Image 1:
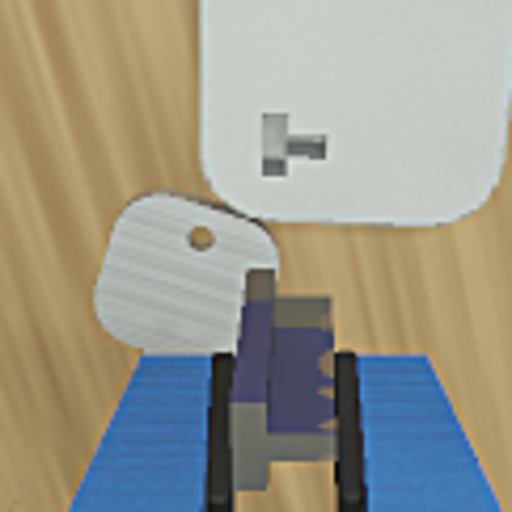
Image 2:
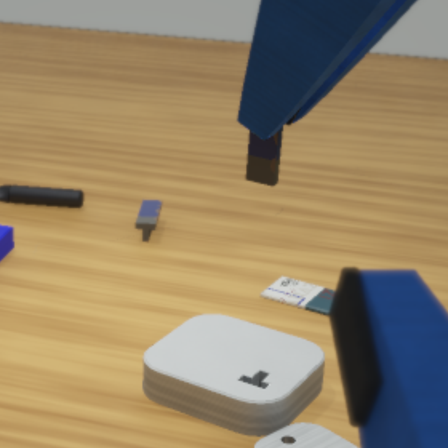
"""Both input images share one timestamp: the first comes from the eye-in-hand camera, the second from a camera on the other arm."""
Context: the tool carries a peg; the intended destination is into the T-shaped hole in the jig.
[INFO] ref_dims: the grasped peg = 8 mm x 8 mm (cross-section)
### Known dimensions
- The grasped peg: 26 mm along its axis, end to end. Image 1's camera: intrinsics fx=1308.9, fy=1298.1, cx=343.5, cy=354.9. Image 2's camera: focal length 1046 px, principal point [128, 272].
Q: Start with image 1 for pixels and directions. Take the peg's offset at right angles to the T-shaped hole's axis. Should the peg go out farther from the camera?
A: Yes
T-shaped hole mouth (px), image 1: [293, 146]
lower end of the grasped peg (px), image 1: [290, 307]
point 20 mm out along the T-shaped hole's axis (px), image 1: [295, 191]
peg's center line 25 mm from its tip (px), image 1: [283, 440]
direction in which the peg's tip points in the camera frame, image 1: [-0.02, -0.45, 0.89]
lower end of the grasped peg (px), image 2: [266, 178]
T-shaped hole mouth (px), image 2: [258, 377]
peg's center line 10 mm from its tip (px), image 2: [269, 142]
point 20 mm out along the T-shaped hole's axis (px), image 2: [262, 315]
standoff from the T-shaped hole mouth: 60.5 mm
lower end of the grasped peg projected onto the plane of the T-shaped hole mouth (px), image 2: [252, 377]
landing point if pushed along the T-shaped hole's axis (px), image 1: [287, 137]
